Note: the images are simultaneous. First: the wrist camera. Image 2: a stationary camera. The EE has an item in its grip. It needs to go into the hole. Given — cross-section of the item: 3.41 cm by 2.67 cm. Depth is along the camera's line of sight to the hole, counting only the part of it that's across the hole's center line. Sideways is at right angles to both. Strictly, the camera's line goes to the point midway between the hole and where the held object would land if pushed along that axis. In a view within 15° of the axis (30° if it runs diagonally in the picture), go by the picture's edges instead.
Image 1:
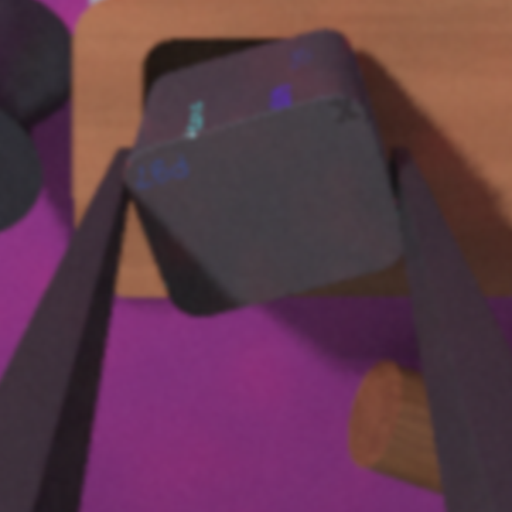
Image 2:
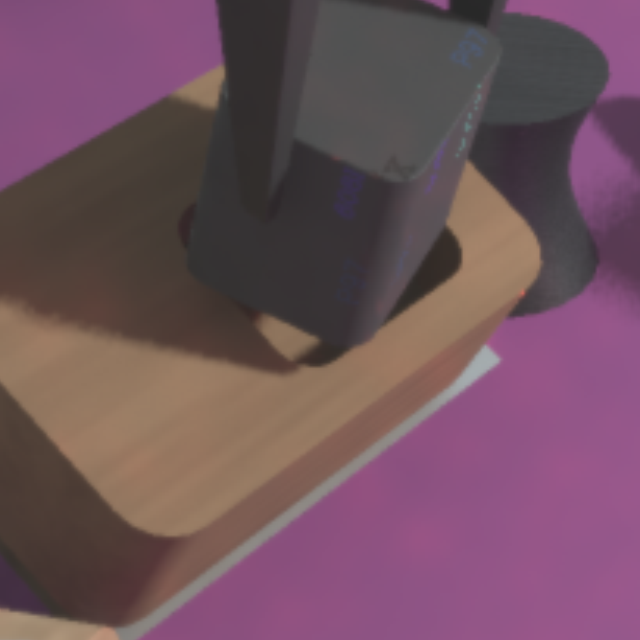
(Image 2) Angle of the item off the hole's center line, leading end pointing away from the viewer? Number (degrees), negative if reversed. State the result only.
-5
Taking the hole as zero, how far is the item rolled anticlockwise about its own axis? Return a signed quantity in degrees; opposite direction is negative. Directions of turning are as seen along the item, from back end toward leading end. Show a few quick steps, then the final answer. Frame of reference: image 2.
Across its leading end, its midline runs from (230, 194) to (411, 279)
Matched to the hole, that would run from (247, 179) to (394, 295)
So it's rolled about 18° anticlockwise
Answer: 18
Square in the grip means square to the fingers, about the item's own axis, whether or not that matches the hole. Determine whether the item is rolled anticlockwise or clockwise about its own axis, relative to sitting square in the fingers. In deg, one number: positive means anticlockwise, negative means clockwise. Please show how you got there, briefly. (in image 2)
Across its leading end, its midline runs from (230, 194) to (411, 279)
Square in the fingers, that would run from (247, 179) to (394, 295)
So it's rolled about 18° anticlockwise
Answer: 18
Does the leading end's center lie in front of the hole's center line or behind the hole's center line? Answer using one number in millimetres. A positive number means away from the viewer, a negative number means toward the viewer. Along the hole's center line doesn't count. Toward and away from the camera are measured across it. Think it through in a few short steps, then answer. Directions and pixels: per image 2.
Leading end at (320, 236), hole at (324, 241)
Gap along the axis ≈ 3.9 mm
Pushed straight in, it lands at (310, 252)
Its miss has a component of 17.3 px toward the viewer
Scale that way ≈ 5.73 px/mm
Offset = 17.3 / 5.73 = 3.0 mm
Answer: -3.0
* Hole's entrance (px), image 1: (248, 123)
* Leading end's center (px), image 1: (267, 125)
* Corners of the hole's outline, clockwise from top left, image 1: (140, 37), (357, 37), (356, 208), (141, 208)
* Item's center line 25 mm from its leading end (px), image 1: (266, 195)
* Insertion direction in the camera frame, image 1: [0.00, -0.04, 1.00]
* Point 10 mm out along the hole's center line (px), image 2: (350, 199)
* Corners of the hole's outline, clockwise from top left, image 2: (161, 223), (340, 112), (478, 258), (306, 381)
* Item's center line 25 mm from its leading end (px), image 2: (358, 94)
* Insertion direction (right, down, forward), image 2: [-0.36, 0.50, 0.79]
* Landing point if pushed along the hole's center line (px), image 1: (267, 121)
